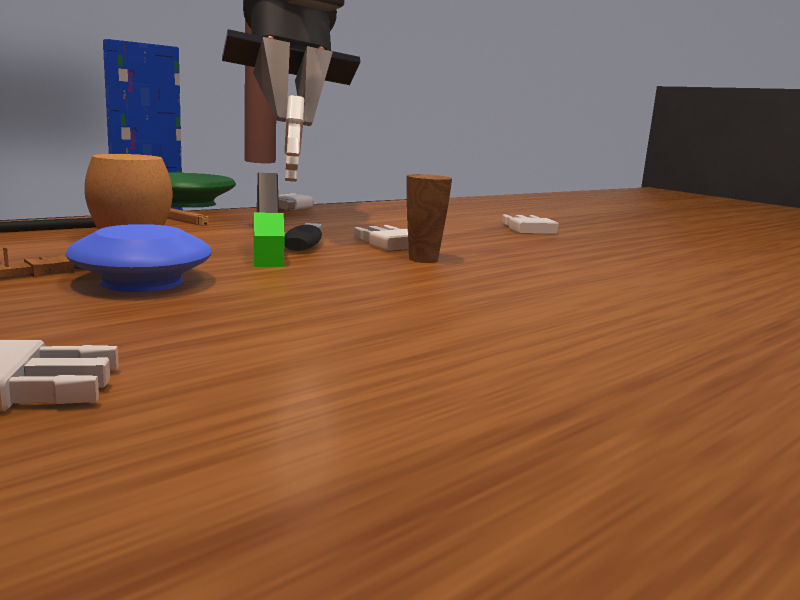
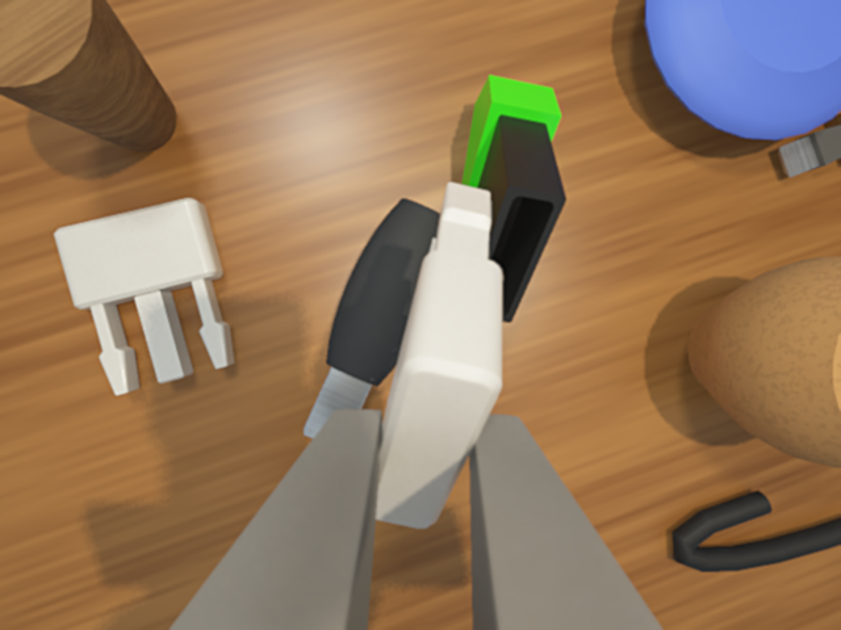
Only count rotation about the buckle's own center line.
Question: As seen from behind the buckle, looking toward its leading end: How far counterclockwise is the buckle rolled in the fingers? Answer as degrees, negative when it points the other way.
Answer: -10.3
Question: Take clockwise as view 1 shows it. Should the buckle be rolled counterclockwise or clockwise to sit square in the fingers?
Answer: Clockwise
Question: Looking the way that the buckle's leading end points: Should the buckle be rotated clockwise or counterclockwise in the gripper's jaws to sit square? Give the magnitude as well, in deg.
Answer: Counterclockwise, 10.3 deg
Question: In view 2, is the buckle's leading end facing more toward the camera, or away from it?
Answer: Away
